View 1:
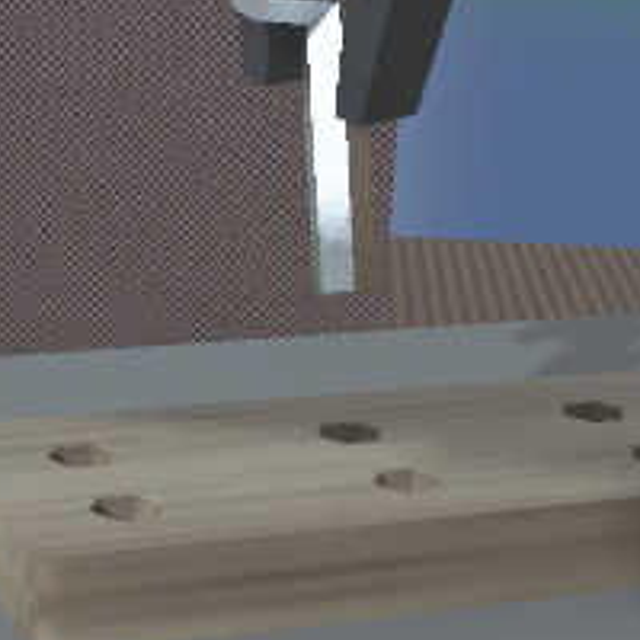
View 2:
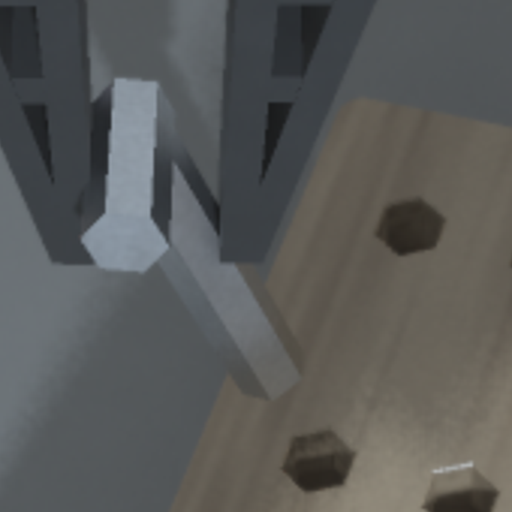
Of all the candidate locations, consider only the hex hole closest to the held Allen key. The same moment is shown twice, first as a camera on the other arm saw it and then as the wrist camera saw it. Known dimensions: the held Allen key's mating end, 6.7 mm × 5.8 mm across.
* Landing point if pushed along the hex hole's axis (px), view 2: x=285, y=449

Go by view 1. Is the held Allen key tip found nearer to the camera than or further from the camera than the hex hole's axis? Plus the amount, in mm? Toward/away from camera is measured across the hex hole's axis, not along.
Further, 3 mm

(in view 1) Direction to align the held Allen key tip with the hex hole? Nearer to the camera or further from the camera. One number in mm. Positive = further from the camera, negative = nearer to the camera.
-3
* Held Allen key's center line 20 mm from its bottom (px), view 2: x=185, y=229

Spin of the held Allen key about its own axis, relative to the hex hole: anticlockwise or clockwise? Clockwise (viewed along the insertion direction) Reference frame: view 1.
Anticlockwise
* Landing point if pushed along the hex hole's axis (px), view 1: x=337, y=421

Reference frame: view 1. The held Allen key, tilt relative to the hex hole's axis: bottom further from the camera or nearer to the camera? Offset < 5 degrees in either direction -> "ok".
Nearer

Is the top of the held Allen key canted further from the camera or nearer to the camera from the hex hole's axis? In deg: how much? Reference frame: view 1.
Further, 16 degrees
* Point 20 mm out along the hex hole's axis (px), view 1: x=363, y=241

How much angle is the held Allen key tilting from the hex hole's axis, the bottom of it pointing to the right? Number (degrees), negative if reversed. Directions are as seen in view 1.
+7

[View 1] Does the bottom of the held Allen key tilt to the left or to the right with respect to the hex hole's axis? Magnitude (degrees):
Right, 7 degrees
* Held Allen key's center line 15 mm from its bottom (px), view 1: x=338, y=147
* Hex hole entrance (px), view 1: x=350, y=431
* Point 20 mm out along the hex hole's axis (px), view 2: x=304, y=344
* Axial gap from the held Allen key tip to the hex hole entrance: 14 mm
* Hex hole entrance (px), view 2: x=318, y=459
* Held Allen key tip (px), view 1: x=346, y=295
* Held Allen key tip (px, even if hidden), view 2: x=273, y=374
